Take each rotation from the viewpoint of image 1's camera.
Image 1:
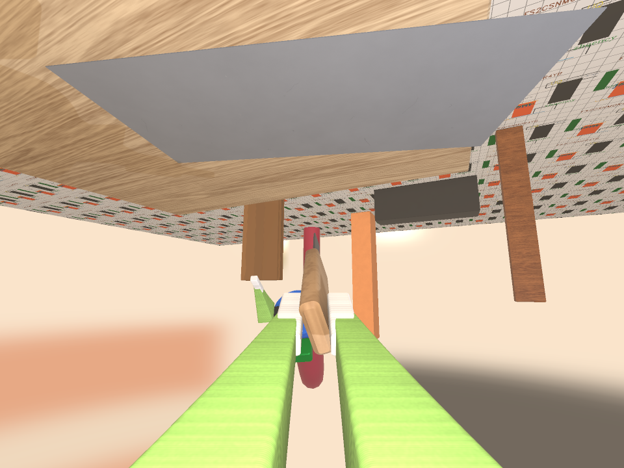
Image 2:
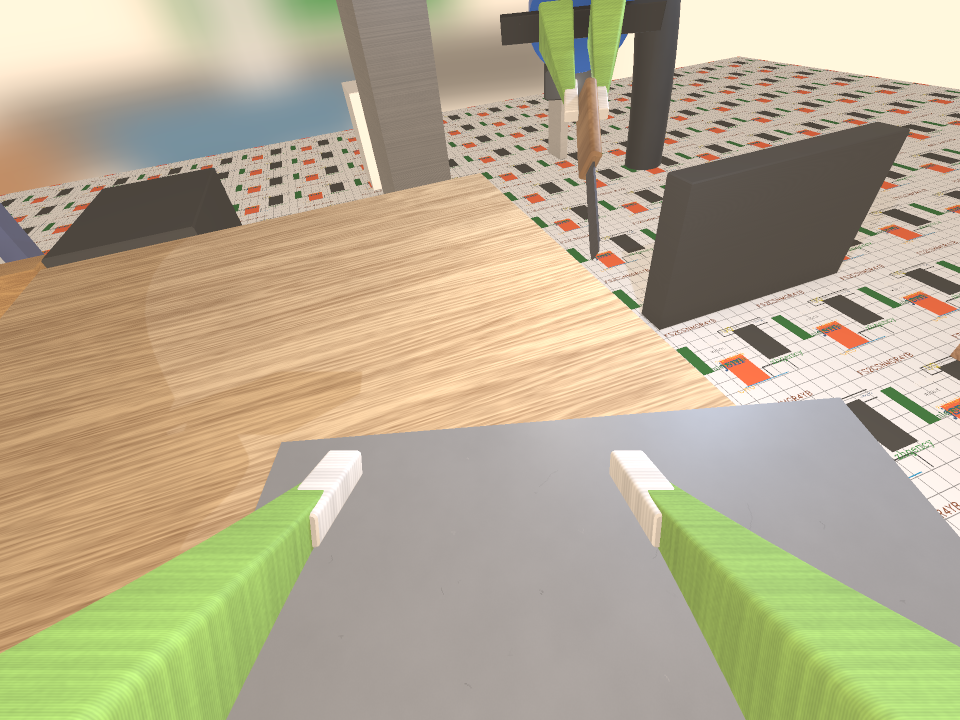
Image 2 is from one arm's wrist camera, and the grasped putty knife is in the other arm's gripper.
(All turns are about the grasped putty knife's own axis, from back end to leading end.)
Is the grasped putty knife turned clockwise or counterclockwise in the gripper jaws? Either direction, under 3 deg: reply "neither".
Counterclockwise
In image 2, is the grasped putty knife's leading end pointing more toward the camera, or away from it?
Toward
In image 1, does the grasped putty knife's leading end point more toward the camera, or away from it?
Away
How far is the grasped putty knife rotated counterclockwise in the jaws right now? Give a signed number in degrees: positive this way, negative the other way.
18
